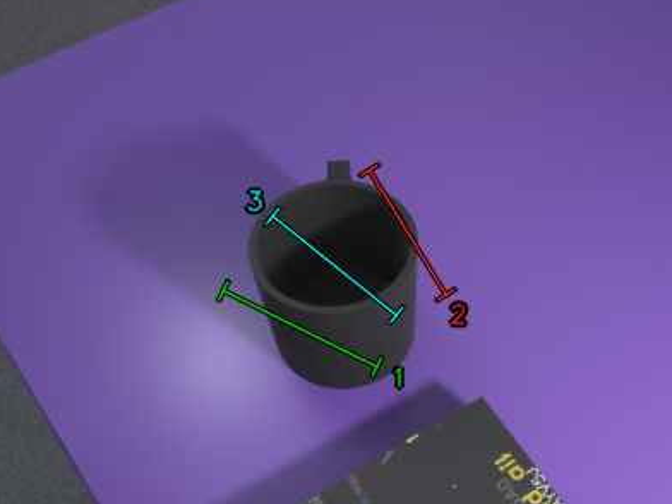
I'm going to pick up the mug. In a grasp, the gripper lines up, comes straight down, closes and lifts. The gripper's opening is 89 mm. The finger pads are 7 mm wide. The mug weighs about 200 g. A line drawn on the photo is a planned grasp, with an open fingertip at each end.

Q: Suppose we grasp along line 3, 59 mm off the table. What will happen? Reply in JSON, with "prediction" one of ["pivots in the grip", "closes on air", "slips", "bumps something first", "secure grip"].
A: {"prediction": "secure grip"}
